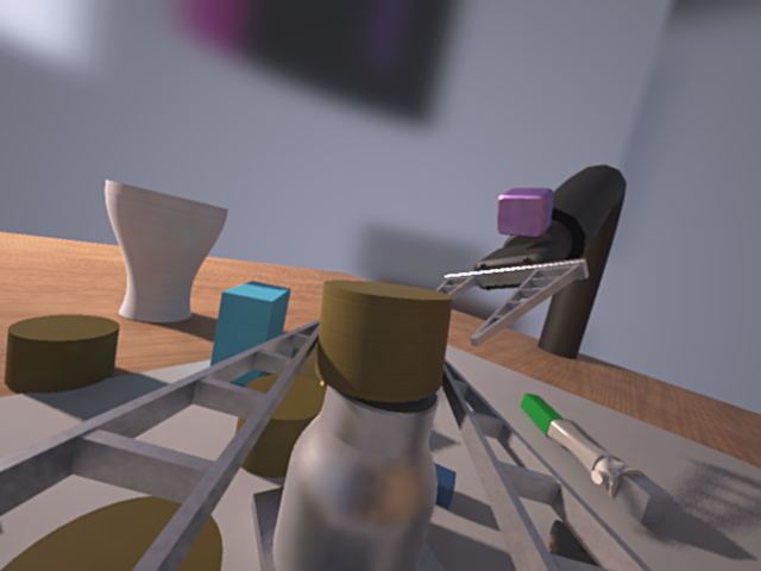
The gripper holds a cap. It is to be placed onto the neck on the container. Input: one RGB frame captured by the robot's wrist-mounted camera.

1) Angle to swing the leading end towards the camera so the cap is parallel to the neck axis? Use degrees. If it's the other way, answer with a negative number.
-1
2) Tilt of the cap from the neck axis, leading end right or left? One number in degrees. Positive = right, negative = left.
+7
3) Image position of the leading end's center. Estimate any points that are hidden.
(378, 371)
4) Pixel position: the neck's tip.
(384, 381)
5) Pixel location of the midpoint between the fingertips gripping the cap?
(380, 341)
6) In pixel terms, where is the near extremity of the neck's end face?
(379, 409)
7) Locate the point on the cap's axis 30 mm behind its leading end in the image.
(387, 292)
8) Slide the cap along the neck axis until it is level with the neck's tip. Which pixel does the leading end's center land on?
(377, 378)
